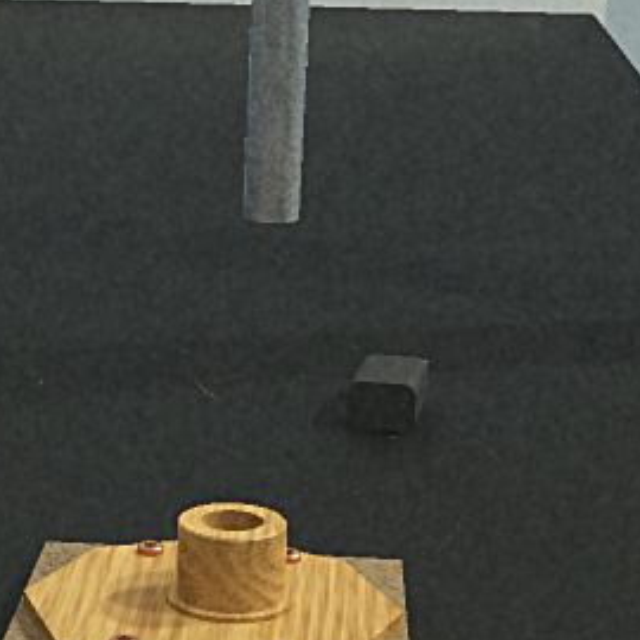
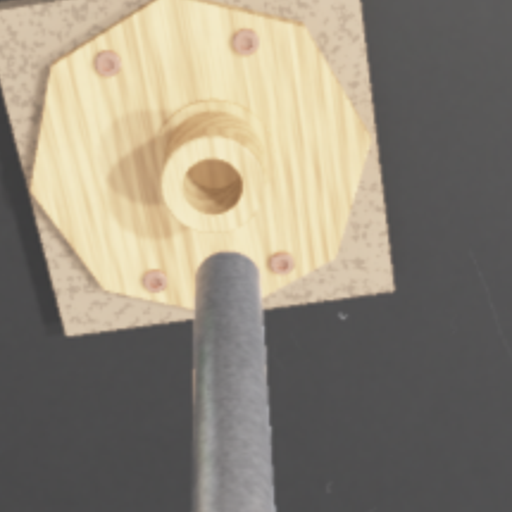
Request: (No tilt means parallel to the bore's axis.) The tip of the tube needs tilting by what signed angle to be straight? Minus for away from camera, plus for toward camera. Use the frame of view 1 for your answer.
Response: +3.2°

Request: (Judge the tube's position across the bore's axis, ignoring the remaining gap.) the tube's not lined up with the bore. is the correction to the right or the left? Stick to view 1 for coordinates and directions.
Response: to the left

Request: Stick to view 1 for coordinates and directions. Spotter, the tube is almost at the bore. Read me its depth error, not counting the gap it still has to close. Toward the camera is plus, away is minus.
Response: -7.4 mm

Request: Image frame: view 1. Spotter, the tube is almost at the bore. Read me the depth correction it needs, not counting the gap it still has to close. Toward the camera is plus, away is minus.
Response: +7.4 mm

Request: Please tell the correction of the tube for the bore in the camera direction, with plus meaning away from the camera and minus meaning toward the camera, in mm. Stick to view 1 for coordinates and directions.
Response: -7.4 mm
